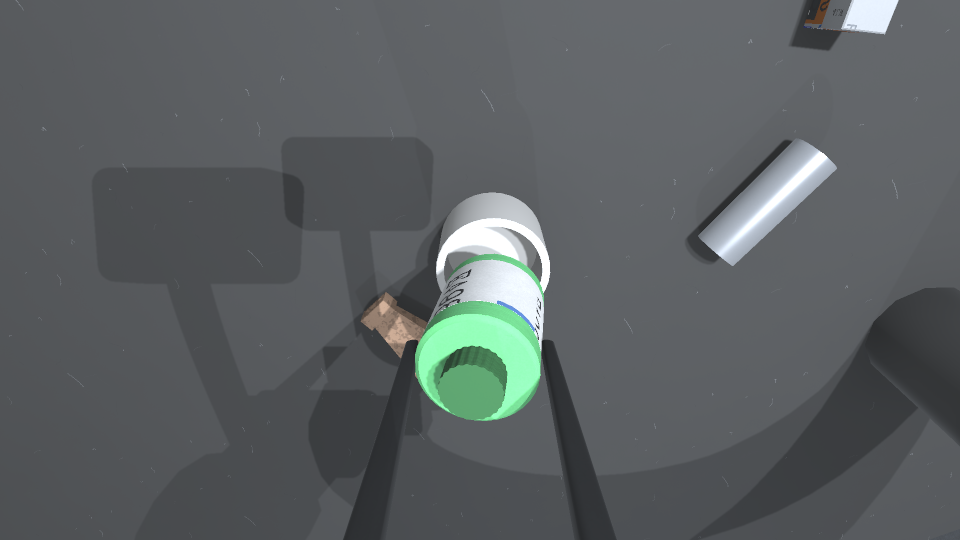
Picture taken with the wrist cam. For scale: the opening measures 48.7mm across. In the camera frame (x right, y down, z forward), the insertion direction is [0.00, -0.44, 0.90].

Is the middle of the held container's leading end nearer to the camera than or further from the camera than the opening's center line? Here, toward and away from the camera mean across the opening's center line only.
further
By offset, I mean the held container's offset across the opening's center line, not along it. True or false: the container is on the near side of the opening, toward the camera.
False
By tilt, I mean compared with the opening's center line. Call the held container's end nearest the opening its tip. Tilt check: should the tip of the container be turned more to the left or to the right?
left
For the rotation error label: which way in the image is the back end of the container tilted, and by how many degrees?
Left, 8°
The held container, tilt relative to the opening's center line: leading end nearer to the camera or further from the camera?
further
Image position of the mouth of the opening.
(493, 272)
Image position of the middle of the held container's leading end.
(494, 298)
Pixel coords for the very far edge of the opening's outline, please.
(495, 314)
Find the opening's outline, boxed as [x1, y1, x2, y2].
[443, 226, 542, 314]
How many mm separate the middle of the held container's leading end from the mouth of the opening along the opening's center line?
14.3 mm
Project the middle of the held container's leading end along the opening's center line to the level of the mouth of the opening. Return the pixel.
(493, 284)
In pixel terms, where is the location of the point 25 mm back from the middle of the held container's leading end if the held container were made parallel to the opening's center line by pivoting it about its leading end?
(495, 326)
